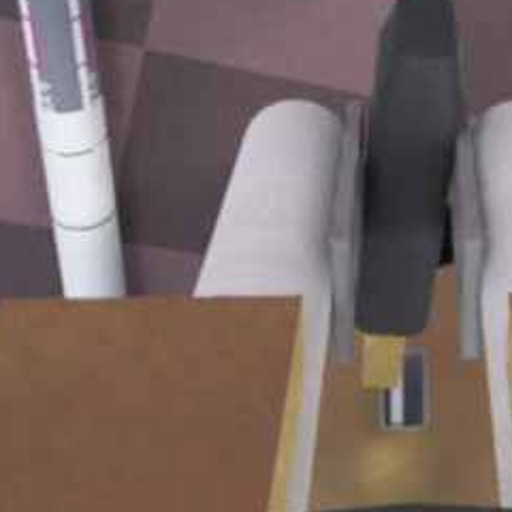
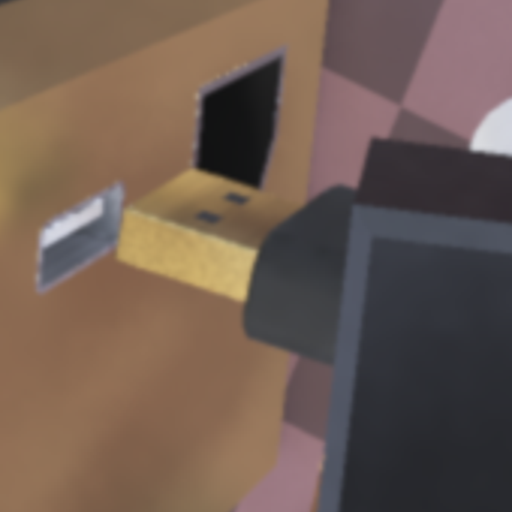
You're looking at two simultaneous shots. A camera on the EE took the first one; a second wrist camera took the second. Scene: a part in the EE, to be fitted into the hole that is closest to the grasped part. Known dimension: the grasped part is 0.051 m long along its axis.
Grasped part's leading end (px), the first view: (381, 353)
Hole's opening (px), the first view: (403, 387)
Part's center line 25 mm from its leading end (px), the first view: (401, 206)
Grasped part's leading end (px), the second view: (152, 211)
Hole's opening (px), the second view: (81, 235)
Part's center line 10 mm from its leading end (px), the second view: (267, 249)
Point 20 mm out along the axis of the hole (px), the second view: (313, 289)
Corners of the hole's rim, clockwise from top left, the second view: (43, 229), (121, 185), (117, 241), (38, 289)
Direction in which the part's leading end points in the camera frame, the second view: [-0.95, -0.30, 0.09]
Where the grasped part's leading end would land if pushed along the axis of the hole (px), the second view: (91, 197)
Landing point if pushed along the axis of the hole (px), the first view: (381, 381)

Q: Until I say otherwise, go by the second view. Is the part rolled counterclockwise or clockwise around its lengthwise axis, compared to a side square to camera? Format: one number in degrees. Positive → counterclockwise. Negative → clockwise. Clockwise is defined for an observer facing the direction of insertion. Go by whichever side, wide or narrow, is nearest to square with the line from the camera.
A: 24

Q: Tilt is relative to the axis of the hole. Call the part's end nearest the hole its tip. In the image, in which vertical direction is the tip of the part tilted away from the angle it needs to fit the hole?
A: Up

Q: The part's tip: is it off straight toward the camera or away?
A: Toward, by 3°.
